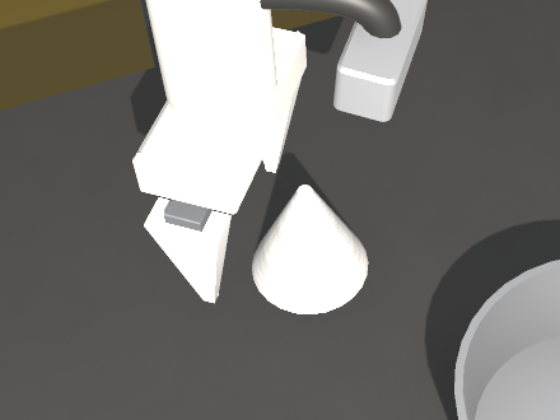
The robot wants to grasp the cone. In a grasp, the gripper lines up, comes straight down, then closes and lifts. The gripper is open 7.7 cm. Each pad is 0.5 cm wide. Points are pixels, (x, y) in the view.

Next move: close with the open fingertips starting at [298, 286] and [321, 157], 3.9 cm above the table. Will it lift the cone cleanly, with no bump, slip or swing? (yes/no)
yes
